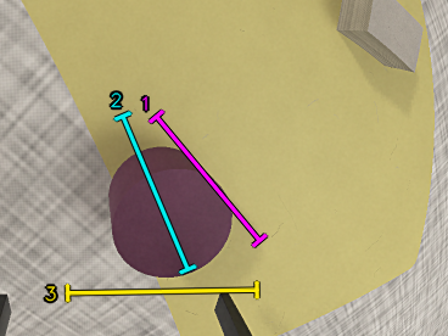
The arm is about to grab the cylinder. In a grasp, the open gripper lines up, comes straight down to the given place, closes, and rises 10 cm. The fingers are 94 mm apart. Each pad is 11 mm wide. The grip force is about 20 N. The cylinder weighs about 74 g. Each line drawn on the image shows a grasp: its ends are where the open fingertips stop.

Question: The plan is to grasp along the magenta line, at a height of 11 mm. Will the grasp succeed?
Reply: No
